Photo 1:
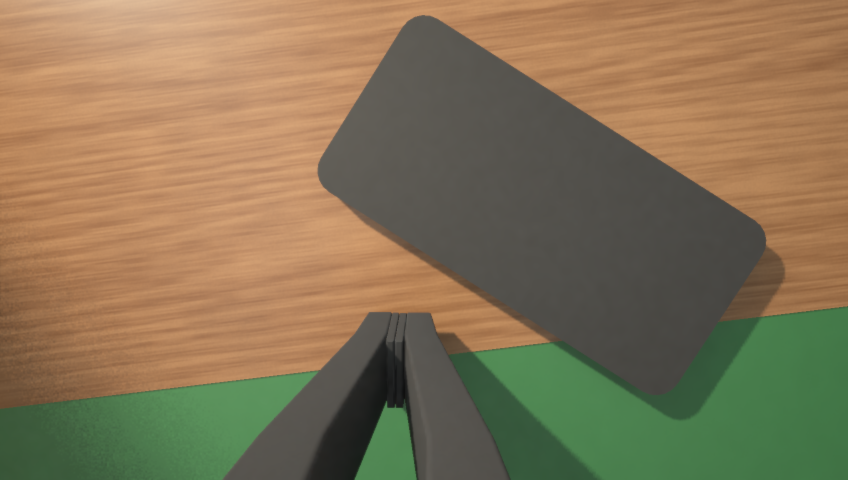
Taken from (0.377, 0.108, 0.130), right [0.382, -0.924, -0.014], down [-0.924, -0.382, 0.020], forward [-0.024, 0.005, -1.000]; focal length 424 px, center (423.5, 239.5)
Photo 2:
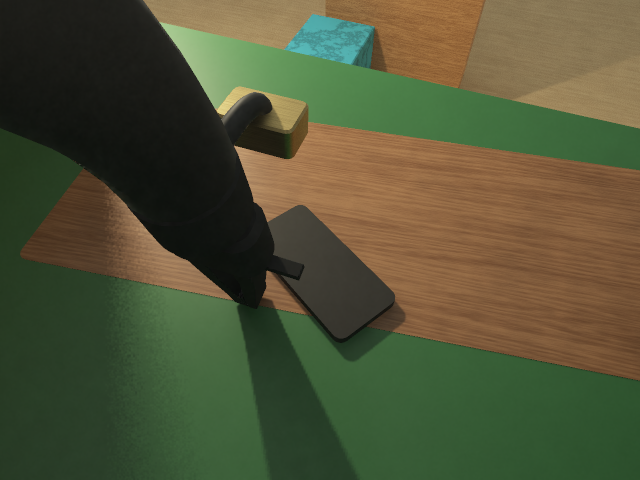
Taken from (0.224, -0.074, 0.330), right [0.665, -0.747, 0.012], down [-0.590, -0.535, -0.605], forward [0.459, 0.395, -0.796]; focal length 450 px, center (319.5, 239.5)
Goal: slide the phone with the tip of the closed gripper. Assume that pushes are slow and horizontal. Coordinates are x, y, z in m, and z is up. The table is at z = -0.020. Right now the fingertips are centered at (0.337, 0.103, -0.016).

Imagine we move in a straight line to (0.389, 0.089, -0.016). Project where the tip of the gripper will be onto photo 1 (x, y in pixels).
(495, 219)

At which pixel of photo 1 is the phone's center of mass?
(537, 206)

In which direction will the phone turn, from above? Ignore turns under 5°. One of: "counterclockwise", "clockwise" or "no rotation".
clockwise

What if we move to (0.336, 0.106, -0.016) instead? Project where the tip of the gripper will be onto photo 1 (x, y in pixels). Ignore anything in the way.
(391, 343)

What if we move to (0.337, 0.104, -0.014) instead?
(397, 343)
